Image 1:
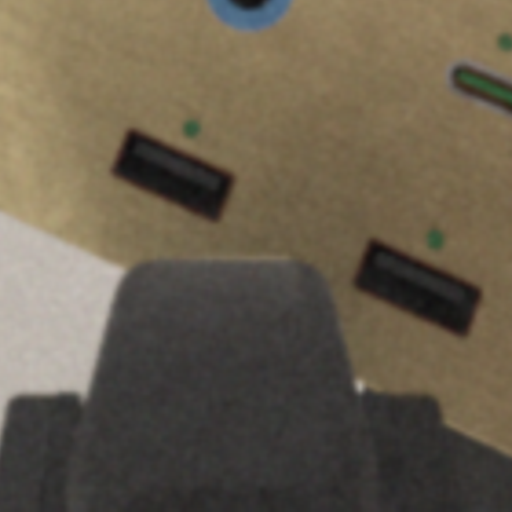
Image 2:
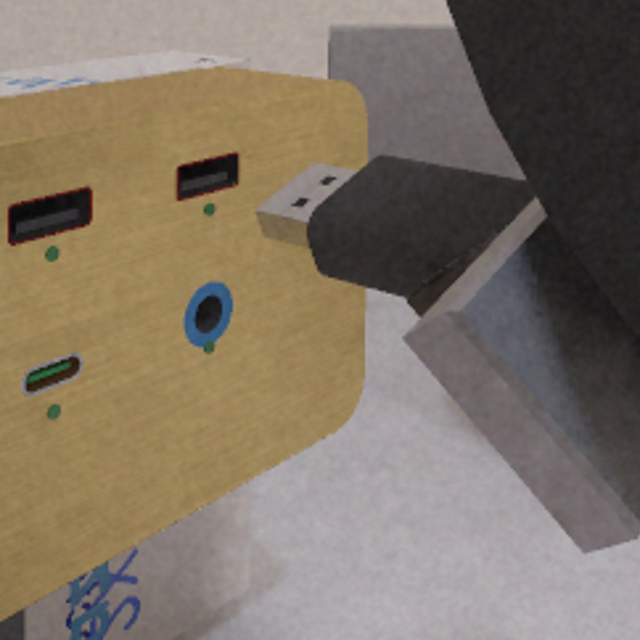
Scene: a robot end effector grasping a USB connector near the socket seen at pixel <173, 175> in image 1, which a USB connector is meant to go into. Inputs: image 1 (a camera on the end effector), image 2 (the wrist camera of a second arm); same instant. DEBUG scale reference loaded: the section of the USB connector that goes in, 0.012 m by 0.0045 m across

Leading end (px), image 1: [223, 281]
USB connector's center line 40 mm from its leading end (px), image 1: [223, 484]
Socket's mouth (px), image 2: [208, 175]
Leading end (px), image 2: [288, 198]
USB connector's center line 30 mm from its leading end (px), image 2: [463, 238]
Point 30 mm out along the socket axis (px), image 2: [362, 205]
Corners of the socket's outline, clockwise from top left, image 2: [177, 167], [237, 153], [237, 183], [177, 199]
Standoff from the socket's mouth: 23.6 mm
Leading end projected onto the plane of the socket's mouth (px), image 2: [167, 175]
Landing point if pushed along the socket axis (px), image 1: [236, 222]
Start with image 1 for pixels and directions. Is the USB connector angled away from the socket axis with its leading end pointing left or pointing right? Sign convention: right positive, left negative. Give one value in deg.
-3
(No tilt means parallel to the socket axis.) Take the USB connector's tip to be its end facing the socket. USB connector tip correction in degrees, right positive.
3
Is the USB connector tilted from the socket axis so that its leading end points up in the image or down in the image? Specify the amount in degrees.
Up, 1°
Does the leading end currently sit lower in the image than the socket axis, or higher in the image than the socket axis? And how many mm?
Lower, 4.7 mm
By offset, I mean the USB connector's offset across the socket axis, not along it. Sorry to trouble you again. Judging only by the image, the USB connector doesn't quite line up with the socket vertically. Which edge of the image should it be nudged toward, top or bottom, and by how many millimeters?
Top, 4.7 mm
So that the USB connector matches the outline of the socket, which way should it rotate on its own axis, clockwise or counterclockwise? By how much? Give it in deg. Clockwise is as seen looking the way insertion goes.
Clockwise, 23°
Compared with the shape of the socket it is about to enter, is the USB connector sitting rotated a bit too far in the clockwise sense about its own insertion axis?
No
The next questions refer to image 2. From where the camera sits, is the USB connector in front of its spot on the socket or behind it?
in front
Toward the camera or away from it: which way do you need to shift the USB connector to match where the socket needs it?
Away
